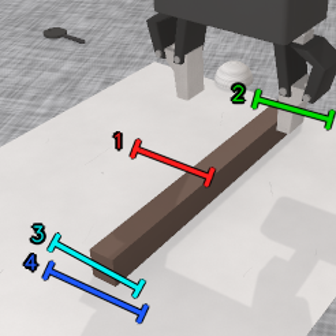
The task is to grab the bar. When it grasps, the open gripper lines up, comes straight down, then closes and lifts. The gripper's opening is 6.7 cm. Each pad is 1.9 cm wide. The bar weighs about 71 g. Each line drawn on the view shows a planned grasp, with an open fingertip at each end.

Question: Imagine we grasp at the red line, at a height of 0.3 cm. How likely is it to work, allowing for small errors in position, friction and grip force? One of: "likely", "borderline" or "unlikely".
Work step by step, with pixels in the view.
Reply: Open fingertips: (135, 148) and (209, 177)
Way in: a finger hits the bar at (217, 151).
Answer: unlikely
